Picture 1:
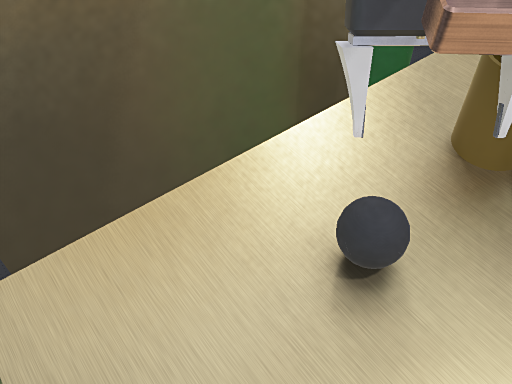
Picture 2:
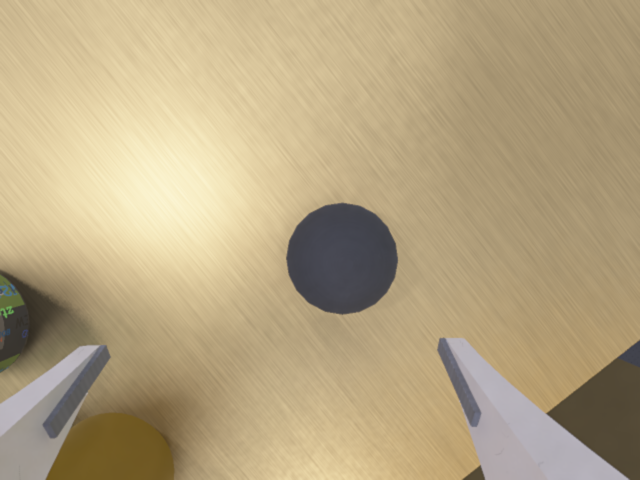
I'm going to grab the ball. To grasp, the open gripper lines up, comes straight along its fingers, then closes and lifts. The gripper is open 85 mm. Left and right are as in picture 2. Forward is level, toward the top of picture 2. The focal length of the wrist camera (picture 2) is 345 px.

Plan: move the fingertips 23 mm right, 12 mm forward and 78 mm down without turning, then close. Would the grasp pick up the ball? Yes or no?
Yes

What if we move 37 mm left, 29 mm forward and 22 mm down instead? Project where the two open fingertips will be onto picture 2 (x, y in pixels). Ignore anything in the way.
(30, 234) and (300, 230)

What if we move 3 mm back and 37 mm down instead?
(169, 320) and (401, 316)

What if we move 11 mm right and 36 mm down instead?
(200, 314) and (432, 309)

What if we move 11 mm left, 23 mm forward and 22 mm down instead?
(111, 253) and (378, 249)
